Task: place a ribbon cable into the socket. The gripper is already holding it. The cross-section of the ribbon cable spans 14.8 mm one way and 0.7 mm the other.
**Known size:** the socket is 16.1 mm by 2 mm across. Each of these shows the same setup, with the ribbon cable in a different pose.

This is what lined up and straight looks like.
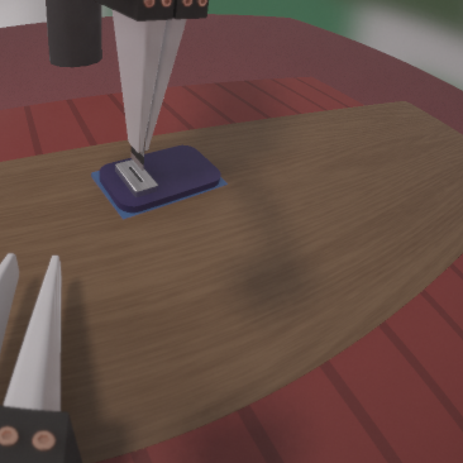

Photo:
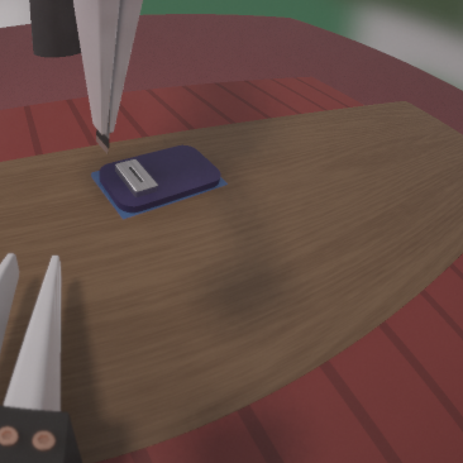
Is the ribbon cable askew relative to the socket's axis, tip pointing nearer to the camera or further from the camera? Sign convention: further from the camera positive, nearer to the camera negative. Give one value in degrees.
-1

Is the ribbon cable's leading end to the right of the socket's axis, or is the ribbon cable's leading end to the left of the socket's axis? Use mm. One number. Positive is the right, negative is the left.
-19.9

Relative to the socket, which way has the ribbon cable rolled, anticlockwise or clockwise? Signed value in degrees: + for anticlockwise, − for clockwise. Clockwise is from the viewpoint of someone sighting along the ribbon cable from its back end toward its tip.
2

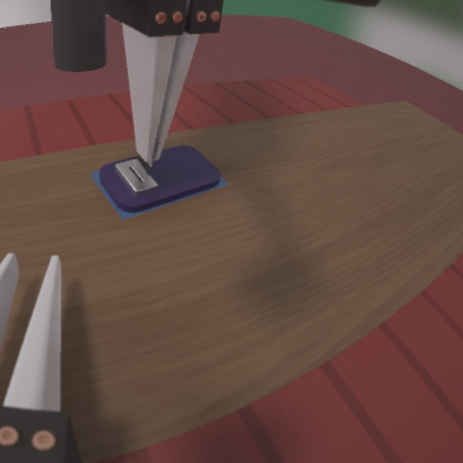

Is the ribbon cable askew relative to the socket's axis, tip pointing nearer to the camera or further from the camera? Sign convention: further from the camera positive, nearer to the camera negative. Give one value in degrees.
3

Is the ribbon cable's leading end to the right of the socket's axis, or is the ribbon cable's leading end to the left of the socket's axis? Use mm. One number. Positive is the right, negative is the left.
3.0

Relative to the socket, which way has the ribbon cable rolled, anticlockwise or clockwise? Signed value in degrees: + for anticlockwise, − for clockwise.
0

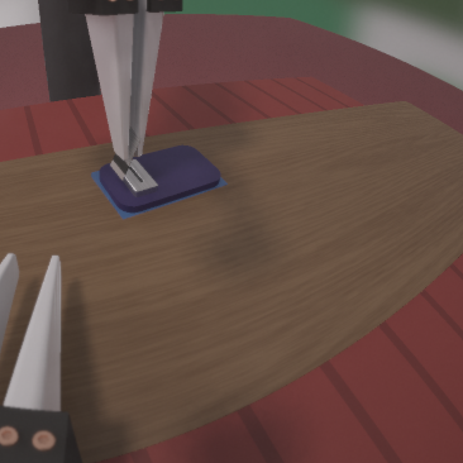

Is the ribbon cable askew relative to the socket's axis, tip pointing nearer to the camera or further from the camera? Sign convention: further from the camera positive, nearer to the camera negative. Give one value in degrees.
-8

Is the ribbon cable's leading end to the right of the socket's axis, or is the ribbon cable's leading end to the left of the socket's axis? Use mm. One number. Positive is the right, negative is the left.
-11.5

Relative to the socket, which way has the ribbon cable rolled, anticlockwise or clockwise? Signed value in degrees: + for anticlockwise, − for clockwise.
3

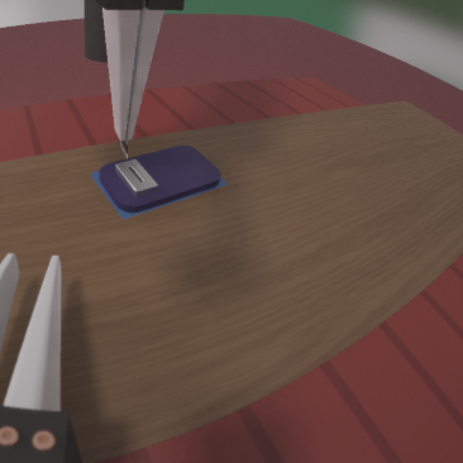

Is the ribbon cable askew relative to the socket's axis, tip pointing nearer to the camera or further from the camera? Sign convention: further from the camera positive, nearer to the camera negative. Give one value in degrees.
1

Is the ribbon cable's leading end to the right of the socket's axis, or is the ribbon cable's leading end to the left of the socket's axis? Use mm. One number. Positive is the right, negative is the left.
-8.1

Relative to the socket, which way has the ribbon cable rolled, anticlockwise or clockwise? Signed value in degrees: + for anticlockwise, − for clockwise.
-11

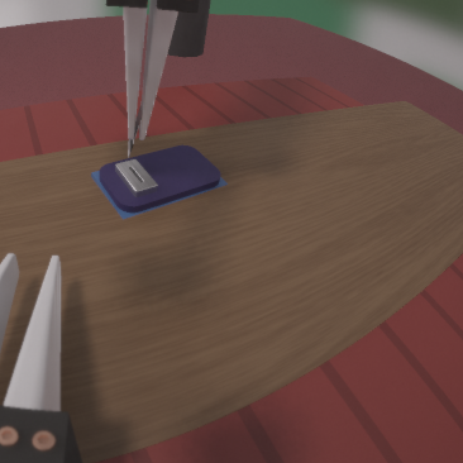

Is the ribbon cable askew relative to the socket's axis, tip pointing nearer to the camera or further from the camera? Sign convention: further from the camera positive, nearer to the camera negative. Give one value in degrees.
1

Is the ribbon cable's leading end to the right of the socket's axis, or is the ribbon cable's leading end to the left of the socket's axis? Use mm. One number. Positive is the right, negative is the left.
-5.3

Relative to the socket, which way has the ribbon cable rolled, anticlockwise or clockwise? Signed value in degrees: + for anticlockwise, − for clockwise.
-27

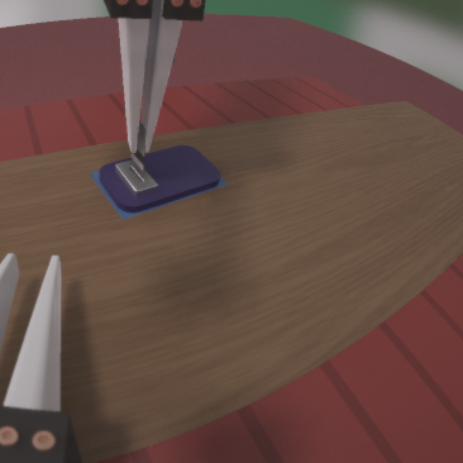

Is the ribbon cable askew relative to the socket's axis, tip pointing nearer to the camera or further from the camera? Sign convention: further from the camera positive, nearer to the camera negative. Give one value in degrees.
1

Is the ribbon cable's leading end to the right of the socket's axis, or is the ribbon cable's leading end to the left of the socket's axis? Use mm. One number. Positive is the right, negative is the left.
0.3

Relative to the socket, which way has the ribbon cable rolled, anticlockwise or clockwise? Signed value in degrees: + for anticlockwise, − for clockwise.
0

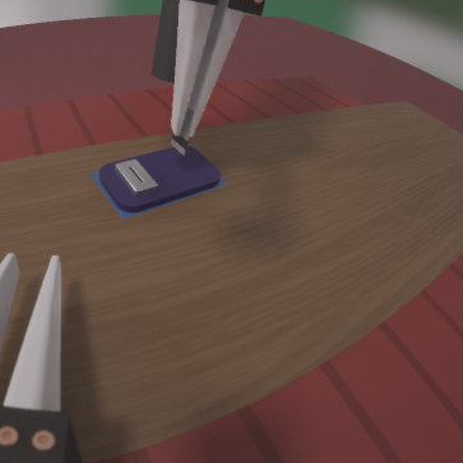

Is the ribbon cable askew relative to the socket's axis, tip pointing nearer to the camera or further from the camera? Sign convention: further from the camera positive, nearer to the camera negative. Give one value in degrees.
-6

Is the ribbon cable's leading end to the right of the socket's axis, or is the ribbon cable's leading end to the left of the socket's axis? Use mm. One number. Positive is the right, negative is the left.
23.5

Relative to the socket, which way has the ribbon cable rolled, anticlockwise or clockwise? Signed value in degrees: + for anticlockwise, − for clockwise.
0
